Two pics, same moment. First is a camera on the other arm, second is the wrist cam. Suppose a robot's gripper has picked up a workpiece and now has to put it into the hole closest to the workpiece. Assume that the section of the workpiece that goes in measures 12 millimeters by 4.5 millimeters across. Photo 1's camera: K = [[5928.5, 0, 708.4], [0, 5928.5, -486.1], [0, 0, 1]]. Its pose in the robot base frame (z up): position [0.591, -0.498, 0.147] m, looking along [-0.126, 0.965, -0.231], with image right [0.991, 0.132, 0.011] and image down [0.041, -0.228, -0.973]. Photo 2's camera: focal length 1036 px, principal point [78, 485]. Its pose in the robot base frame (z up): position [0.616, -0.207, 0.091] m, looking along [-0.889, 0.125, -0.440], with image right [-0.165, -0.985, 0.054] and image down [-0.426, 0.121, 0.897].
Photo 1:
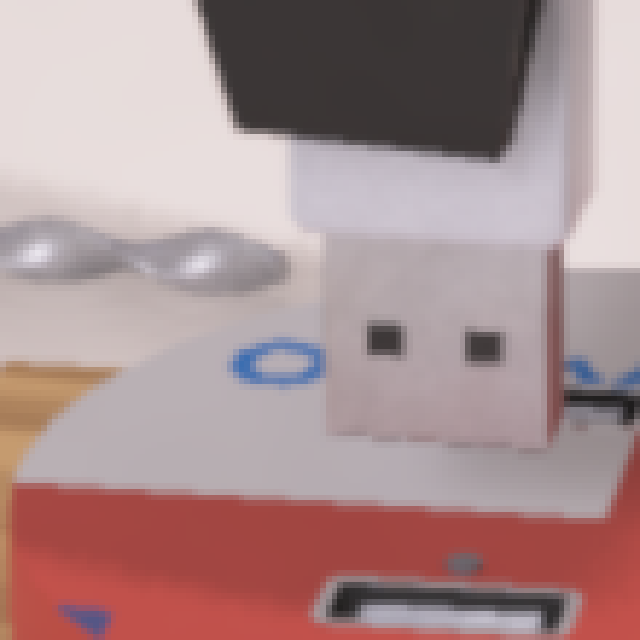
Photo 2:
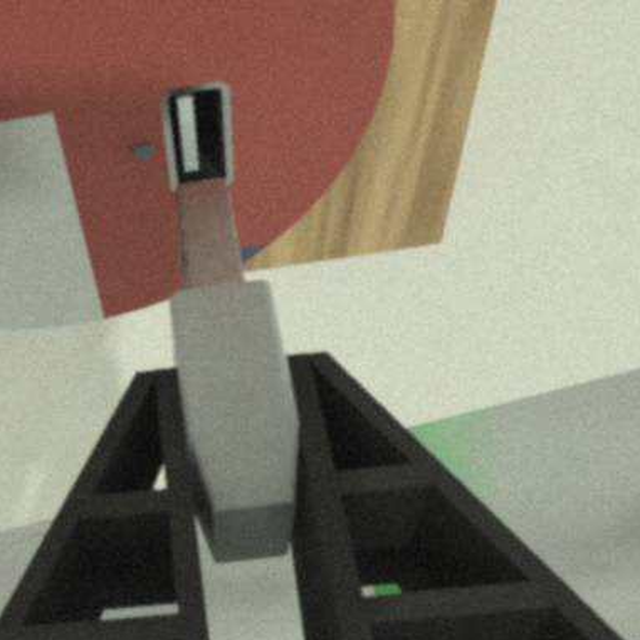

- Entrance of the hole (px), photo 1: [447, 607]
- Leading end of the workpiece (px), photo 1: [444, 427]
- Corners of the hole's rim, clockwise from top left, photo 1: [340, 581], [570, 596], [556, 634], [322, 619]
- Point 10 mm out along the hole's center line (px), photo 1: [447, 430]
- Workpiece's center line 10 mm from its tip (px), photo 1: [443, 250]
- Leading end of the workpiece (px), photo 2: [201, 224]
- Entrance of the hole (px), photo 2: [198, 140]
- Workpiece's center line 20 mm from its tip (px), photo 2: [232, 412]
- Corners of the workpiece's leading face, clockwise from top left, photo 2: [174, 182], [226, 175], [225, 261], [179, 268]
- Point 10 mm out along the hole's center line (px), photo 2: [210, 222]
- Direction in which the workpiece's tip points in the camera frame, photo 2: [-0.08, -0.89, 0.44]
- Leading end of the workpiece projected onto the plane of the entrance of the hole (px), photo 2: [190, 144]
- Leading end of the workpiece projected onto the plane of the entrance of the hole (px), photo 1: [444, 601]

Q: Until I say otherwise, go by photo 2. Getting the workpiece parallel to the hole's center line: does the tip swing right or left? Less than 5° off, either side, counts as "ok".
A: ok

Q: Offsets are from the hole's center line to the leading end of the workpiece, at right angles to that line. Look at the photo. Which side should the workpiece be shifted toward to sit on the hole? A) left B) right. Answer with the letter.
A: B

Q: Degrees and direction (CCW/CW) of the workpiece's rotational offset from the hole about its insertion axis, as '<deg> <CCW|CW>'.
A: 3 CW

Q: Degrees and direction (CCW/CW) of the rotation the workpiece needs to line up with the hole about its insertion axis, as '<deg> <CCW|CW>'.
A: 3 CCW

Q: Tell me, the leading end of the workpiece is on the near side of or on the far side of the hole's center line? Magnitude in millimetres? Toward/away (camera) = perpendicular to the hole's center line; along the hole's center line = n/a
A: 0.3 mm to the far side
